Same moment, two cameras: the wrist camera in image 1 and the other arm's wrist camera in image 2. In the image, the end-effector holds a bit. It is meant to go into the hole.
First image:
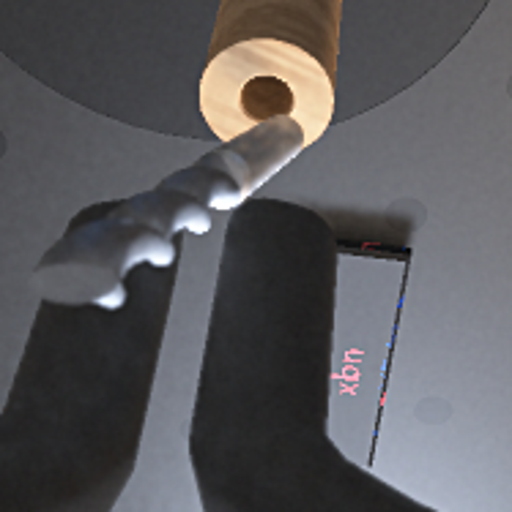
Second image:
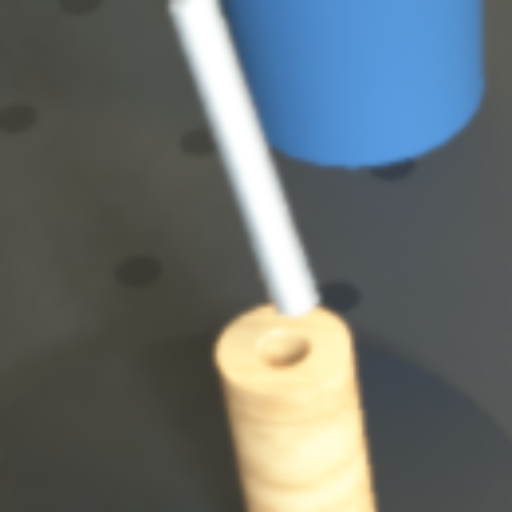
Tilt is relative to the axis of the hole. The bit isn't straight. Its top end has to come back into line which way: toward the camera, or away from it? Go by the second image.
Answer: toward
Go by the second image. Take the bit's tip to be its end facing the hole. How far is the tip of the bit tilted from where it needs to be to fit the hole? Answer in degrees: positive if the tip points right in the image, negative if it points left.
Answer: +9.9°
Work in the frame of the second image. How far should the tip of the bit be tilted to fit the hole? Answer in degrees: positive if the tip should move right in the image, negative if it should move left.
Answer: -9.9°
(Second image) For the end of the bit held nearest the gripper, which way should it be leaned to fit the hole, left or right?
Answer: right
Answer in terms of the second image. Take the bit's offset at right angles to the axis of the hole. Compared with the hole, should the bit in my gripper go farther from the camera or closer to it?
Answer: It should go farther from the camera.
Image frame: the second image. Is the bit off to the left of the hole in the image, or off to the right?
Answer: It's off to the right.
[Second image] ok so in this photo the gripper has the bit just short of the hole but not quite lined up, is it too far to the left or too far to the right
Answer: too far to the right
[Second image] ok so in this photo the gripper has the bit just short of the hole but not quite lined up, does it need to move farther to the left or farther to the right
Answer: farther to the left
